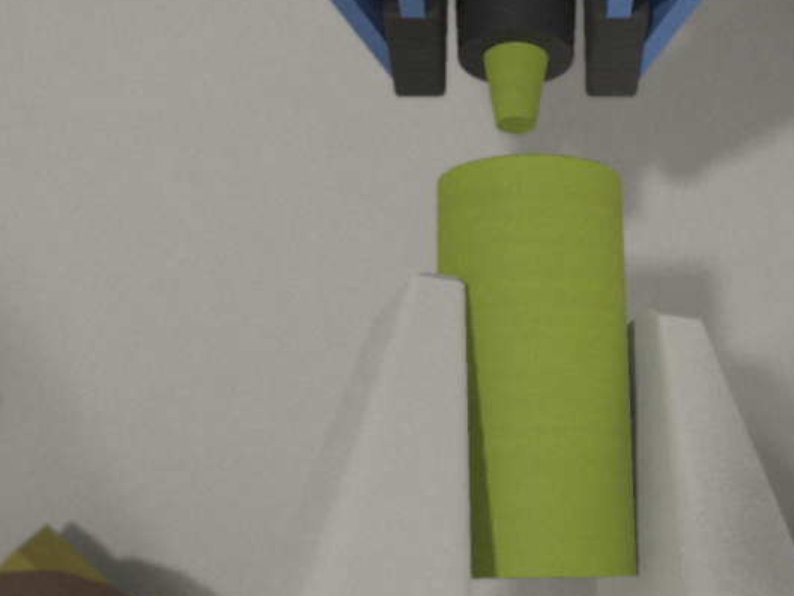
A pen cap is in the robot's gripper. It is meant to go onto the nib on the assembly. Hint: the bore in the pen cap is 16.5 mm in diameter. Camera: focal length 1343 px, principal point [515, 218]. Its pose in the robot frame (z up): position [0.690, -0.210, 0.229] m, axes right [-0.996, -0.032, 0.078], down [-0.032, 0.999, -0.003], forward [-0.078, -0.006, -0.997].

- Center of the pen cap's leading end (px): [529, 181]
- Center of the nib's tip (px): [515, 125]
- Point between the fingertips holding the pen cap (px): [538, 310]
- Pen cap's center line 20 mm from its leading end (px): [532, 375]
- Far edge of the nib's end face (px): [515, 134]
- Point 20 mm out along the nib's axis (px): [515, 293]
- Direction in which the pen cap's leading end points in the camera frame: [-0.01, -0.96, 0.26]
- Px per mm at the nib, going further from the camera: 4.0
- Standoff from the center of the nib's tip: 11.5 mm
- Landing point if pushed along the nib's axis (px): [528, 82]
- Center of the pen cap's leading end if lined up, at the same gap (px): [515, 219]
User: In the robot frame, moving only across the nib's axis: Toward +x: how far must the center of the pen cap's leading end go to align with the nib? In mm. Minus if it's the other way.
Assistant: 0.5
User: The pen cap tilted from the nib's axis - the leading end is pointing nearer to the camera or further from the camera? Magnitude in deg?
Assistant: Nearer, 7°
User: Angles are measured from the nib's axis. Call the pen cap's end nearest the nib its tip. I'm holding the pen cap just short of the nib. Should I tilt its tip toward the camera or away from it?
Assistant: Away from the camera.
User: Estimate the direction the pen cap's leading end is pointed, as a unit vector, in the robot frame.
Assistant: [0.03, -0.96, -0.26]
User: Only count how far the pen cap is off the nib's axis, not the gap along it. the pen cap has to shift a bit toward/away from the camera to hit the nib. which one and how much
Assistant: away, 10.2 mm
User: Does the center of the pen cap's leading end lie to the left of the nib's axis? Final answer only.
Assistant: No
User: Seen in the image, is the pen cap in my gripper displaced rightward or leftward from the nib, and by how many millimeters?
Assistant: Rightward, 1.4 mm
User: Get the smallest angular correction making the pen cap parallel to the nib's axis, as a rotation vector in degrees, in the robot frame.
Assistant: [7, 1, -1]
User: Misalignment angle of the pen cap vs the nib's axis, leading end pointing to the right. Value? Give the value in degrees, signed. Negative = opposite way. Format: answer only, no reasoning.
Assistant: -1
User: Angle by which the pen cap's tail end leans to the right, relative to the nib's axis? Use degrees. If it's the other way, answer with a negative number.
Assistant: 1
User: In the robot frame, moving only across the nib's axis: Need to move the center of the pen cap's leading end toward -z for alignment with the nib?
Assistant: Yes
